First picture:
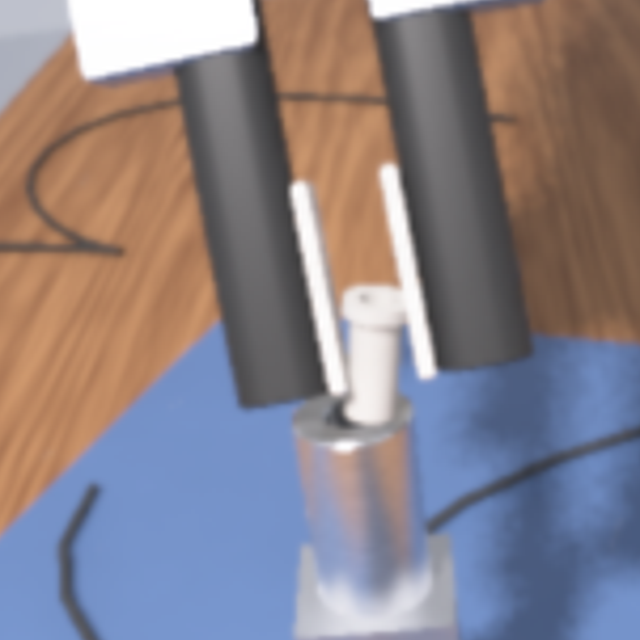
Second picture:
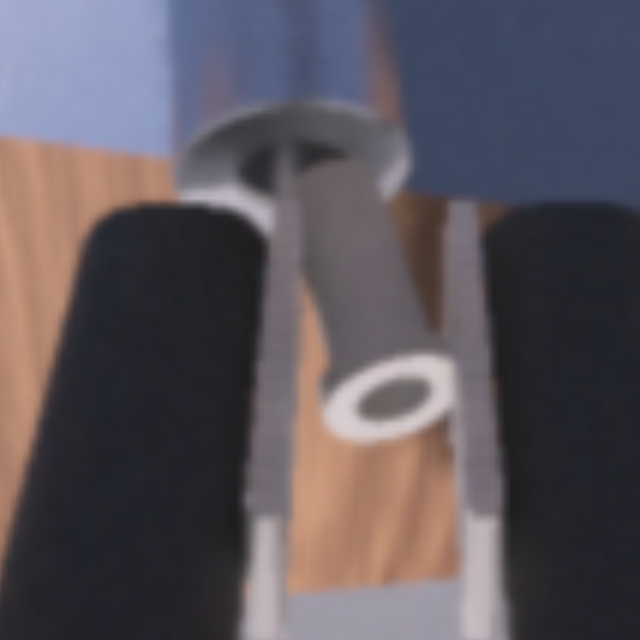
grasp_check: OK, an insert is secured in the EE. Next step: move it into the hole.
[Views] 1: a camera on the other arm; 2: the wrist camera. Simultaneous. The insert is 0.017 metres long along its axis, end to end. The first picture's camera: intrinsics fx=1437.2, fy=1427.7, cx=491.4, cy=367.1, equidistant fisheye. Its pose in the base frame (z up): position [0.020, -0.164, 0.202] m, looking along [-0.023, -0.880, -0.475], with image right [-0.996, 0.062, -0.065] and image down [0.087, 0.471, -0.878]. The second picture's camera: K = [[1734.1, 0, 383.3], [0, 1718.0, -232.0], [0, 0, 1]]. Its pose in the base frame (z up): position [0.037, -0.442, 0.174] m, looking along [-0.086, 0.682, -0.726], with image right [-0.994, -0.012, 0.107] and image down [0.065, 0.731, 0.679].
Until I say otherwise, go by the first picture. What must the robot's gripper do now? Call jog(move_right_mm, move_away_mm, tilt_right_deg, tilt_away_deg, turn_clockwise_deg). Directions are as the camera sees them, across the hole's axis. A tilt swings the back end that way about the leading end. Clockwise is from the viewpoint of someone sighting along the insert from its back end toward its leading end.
jog(-2.6, 1.6, -10, -2, 0)
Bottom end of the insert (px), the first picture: (370, 411)
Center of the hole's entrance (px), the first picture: (352, 413)
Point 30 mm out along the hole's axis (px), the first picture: (326, 214)
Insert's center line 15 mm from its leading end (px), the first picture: (377, 311)
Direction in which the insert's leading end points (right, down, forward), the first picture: [-0.09, 0.90, 0.42]
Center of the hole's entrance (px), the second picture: (292, 174)
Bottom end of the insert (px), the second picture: (330, 191)
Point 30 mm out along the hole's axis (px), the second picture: (327, 606)
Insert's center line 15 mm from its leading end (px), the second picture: (387, 373)
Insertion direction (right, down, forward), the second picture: [-0.11, -0.68, 0.73]
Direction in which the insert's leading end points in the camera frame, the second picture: [-0.27, -0.62, 0.74]
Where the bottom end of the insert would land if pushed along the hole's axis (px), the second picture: (329, 182)
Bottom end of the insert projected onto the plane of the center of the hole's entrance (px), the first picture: (371, 416)
